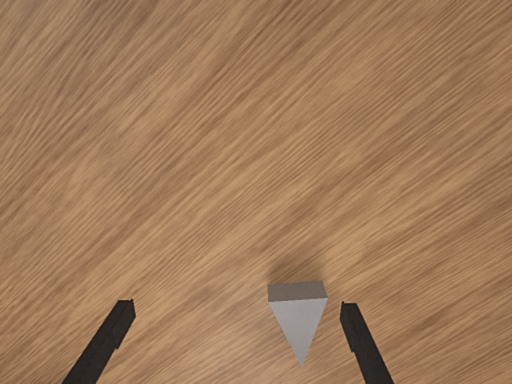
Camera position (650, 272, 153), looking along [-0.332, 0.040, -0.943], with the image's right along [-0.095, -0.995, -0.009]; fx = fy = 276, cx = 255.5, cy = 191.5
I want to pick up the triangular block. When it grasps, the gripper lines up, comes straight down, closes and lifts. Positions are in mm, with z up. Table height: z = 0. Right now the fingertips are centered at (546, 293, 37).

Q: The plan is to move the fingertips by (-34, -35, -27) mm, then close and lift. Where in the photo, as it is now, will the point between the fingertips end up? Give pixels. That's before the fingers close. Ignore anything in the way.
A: (299, 316)

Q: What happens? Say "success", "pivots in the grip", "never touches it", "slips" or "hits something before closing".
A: success

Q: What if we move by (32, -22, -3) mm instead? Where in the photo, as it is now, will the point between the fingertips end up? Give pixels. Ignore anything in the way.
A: (273, 250)

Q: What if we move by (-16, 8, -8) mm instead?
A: (228, 322)
